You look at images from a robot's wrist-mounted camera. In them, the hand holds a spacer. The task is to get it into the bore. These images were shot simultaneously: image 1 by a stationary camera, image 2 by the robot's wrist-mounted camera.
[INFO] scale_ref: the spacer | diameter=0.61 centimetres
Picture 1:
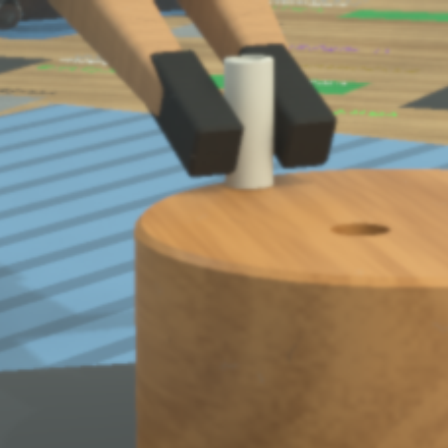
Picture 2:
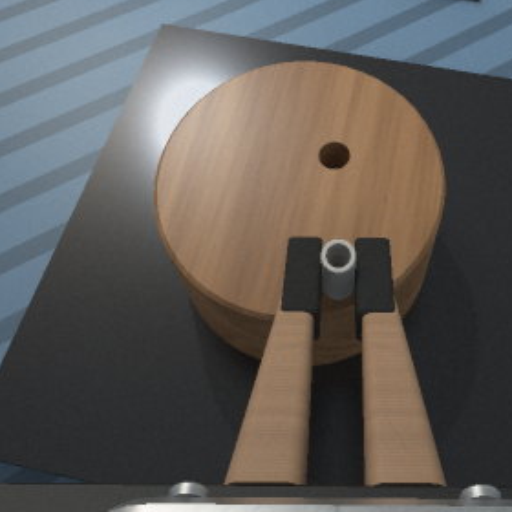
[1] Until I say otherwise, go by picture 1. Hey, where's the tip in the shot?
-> (249, 184)
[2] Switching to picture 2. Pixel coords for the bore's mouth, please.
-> (334, 155)
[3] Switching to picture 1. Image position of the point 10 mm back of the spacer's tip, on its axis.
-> (248, 105)
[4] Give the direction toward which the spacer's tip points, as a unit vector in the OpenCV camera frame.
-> [0.03, 0.96, 0.28]
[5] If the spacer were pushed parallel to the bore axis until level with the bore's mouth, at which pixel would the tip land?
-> (249, 186)
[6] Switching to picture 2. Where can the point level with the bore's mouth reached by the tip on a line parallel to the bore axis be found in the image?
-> (338, 284)
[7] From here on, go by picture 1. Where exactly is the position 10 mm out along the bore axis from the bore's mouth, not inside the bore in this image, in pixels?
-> (362, 143)
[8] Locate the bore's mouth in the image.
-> (360, 229)
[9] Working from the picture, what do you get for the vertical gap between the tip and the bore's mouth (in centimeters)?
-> 0.03 cm
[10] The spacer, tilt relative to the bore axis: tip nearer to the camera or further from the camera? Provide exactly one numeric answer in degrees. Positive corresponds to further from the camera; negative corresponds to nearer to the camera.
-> -2
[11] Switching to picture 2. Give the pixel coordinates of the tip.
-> (338, 284)
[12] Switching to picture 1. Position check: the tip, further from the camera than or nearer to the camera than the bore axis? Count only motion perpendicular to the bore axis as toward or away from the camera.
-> Further
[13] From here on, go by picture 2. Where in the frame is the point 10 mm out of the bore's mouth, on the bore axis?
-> (334, 131)
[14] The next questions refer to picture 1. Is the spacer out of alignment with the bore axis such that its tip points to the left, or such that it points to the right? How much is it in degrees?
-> Right, 1°
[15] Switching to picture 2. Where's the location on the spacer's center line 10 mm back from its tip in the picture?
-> (338, 266)
